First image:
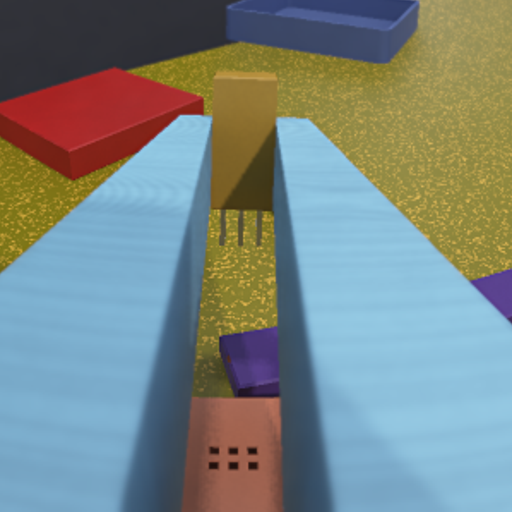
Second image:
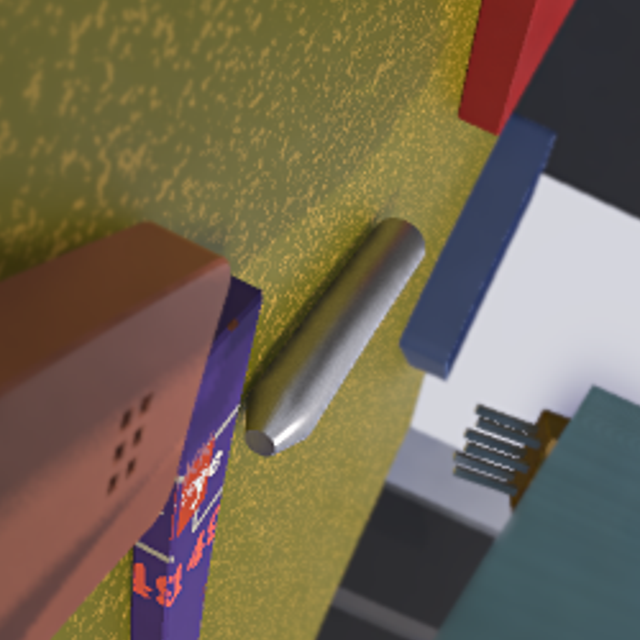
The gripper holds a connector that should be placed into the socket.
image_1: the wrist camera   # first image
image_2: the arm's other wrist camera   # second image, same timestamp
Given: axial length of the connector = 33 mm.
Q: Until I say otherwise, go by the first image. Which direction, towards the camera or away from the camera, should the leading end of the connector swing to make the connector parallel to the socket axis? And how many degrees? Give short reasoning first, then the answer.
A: If it were straight, the connector would be seen about 55° from end-on
It's seen about 66° from end-on
Its back end leans 66 - 55 = 11° away from the camera, so its leading end points towards the camera
So: 11 degrees away

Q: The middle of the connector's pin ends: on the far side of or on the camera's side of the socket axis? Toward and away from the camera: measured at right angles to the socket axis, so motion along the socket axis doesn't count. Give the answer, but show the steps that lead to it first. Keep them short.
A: The first image: leading end at (240, 241), socket at (233, 457)
The second image: leading end at (465, 439), socket at (129, 444)
Let g be the gap along the axis, d the offset away from the first image's camera, and s the offset to the right in the first image
s ≈ 0.5 mm
In the first image it looks 42.1 mm out along the axis: 0.55 g + 0.83 d = 42.1
In the second image it looks 34.9 mm out along the axis: 0.95 g + 0.26 d + 0.19 s = 34.9
Solving: g = 27.8 mm, d = 32.3 mm
So: Far side

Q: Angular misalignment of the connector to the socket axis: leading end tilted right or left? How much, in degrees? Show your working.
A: Leading end at (240, 241)
30 mm back along its center line: (245, 91)
If it were straight, that would be at (243, 99)
The difference has a component of 1.3 px right
At about 5.56 px/mm, that's 1.3 / 5.56 = 0.2 mm
Its back end leans asin(0.2 / 30) = 0° that way
So: 0 degrees
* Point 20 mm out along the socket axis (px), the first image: (234, 391)
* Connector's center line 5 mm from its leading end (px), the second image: (503, 452)
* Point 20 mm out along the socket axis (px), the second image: (325, 543)
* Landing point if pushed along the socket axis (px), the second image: (258, 341)
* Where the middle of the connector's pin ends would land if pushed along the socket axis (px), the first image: (238, 341)
